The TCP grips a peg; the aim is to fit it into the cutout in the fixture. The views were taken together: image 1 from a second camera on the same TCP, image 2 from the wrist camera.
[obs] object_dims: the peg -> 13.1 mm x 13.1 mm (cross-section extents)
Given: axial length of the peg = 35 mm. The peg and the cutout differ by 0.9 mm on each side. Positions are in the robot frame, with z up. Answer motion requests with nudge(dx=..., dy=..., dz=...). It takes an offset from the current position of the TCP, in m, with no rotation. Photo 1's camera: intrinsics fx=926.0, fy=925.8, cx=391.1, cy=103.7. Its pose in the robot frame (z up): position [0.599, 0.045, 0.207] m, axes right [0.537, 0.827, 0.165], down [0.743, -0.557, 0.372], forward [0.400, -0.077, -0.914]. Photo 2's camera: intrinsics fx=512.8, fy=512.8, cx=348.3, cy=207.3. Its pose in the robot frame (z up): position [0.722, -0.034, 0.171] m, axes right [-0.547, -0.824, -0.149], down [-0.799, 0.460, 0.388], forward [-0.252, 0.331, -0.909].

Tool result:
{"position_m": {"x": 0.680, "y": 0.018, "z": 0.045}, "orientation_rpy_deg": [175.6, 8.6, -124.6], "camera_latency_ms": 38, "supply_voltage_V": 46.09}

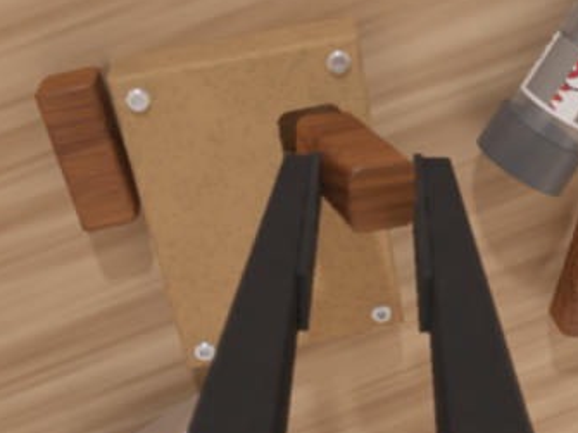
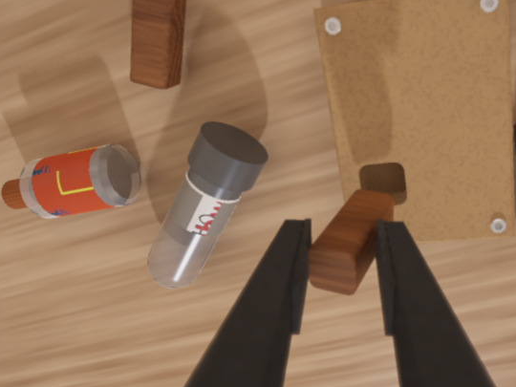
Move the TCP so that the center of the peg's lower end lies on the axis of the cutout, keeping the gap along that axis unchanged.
nudge(dx=0.002, dy=-0.004, dz=0.000)
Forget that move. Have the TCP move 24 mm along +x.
nudge(dx=0.024, dy=0.000, dz=0.000)
